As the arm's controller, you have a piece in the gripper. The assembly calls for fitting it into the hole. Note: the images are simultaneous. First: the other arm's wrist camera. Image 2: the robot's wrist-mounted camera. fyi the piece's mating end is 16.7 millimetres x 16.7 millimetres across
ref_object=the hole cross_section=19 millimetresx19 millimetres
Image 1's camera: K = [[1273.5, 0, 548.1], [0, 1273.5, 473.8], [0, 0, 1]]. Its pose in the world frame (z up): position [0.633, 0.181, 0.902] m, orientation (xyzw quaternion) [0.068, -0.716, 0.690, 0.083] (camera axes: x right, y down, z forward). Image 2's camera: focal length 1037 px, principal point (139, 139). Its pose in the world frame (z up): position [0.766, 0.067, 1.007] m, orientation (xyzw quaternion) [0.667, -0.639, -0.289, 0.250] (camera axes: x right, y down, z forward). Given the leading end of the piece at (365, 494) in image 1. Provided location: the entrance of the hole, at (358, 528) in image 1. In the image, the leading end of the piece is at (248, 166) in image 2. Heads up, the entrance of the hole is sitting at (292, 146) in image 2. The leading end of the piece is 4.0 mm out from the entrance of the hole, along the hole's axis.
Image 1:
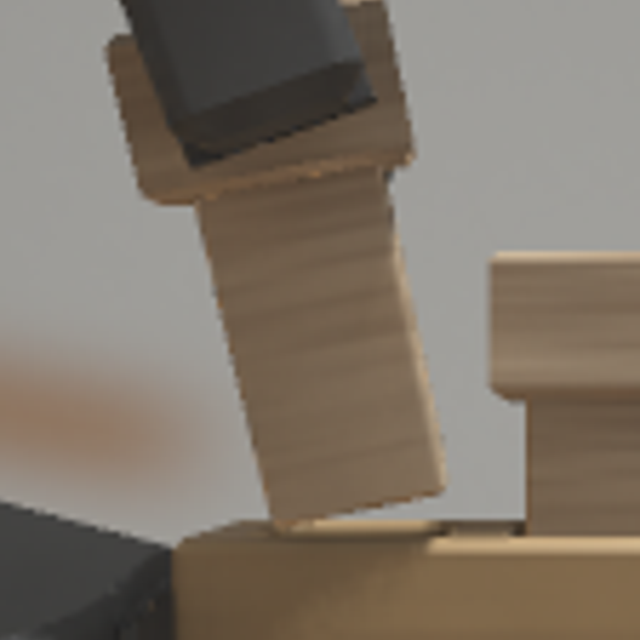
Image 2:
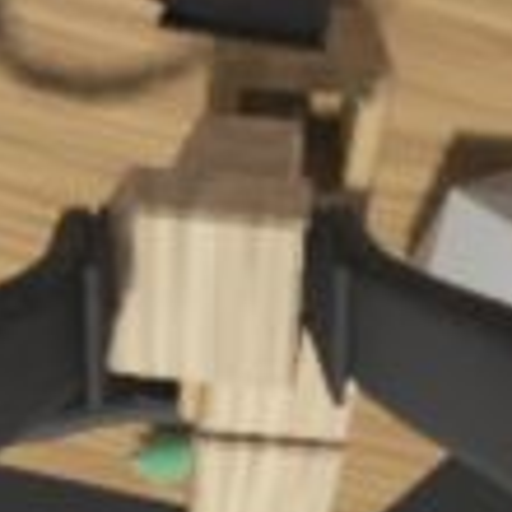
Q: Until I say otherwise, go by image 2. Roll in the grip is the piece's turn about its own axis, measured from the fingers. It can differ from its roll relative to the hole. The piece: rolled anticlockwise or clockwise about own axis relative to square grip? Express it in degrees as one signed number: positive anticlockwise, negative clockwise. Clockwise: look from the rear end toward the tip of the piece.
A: -1
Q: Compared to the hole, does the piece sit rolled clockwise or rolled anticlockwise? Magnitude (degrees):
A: anticlockwise, 5°
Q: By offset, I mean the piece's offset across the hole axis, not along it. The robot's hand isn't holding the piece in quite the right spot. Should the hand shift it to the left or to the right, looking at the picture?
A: It should shift it to the right.
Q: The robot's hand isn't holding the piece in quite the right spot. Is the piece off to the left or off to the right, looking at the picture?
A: It's off to the left.
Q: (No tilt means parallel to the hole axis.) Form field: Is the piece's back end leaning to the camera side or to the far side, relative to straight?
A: The back end leans 13° to the camera side.
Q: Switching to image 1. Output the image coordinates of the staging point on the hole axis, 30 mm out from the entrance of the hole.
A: (356, 238)
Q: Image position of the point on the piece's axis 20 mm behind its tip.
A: (319, 293)
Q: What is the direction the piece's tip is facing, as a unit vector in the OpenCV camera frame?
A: [0.19, 0.96, 0.21]
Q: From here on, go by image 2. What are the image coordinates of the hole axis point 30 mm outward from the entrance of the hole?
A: (306, 265)
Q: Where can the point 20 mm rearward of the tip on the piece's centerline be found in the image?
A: (229, 218)
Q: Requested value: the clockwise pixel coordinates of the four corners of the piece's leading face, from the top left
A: (201, 117), (299, 124), (294, 214), (199, 205)
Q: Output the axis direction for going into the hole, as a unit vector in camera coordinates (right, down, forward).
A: [0.06, -0.54, 0.84]
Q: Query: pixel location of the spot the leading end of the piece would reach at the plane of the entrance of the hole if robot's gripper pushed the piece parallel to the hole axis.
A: (247, 152)
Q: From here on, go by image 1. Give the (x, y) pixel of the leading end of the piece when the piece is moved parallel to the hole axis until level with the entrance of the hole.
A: (365, 534)
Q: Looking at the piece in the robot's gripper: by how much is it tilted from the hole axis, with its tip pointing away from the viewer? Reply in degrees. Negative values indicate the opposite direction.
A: 9
